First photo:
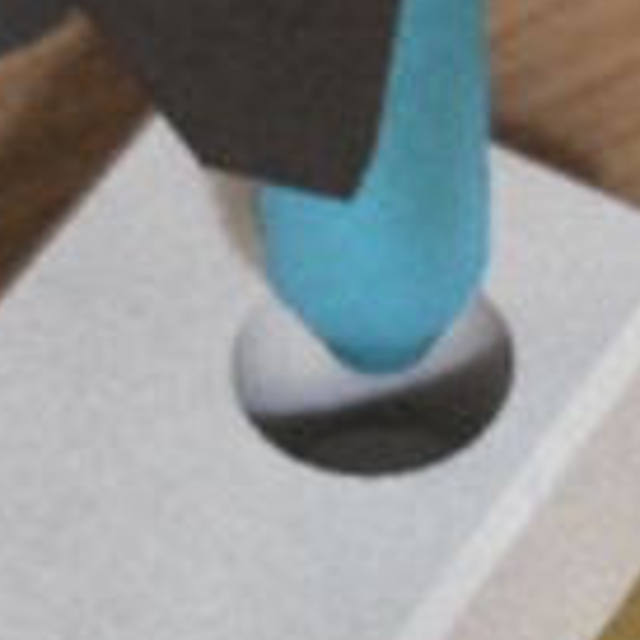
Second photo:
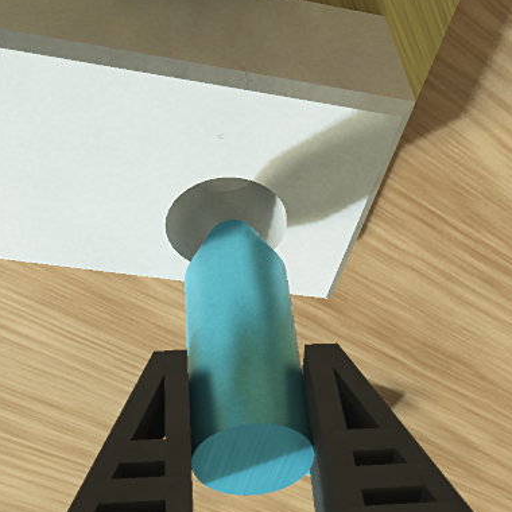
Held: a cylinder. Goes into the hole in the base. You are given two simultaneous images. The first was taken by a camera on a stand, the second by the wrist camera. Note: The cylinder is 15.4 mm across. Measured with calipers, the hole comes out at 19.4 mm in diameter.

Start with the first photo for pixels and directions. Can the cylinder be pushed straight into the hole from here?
Yes. It's lined up and straight, so slide it straight in.
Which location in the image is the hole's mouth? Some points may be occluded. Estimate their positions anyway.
(372, 362)
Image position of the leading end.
(379, 332)
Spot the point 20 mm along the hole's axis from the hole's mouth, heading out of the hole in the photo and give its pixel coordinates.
(362, 173)
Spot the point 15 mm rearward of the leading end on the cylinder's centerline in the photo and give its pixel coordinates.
(371, 191)
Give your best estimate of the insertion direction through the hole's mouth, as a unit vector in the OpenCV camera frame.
[0.07, 0.67, 0.74]
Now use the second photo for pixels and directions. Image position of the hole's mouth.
(226, 225)
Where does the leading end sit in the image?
(231, 237)
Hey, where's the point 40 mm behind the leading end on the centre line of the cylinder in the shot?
(252, 449)
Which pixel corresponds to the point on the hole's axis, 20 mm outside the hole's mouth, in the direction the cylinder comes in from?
(234, 317)
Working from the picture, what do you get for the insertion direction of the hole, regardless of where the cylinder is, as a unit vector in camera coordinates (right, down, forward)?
[-0.08, -0.68, 0.73]
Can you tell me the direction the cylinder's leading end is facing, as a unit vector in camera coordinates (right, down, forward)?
[-0.08, -0.68, 0.73]
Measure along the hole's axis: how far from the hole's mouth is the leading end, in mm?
2.5 mm
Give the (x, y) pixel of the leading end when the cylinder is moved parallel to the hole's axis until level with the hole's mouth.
(230, 226)
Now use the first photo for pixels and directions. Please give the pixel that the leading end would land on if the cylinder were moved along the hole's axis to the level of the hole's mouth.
(380, 355)
